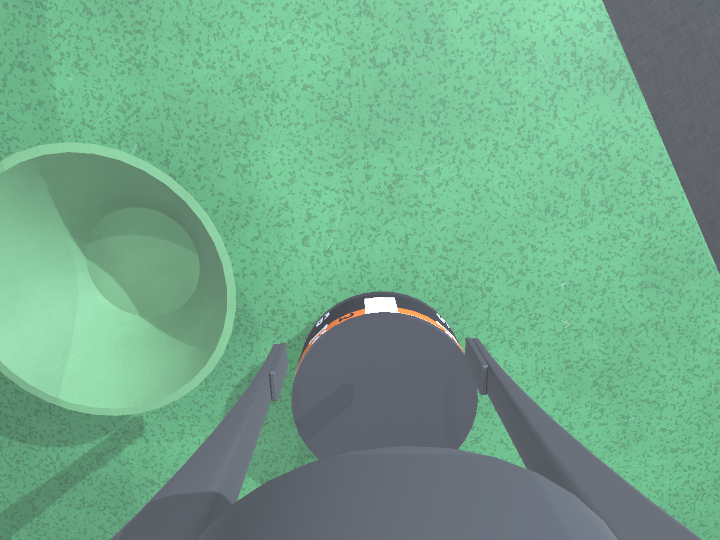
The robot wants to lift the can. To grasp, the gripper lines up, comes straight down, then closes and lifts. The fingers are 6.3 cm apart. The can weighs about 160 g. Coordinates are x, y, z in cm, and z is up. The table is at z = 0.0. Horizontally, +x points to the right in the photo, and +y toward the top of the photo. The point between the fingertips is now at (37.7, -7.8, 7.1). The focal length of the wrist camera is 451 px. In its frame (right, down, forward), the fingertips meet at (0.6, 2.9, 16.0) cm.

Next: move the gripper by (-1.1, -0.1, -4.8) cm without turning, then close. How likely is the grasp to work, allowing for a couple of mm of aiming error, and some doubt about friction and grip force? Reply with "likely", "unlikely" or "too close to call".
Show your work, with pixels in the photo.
Open fingertips: (278, 311) and (415, 307)
Their height above the table: 2.3 cm
Way in: a finger hits the can at (420, 326).
Answer: unlikely
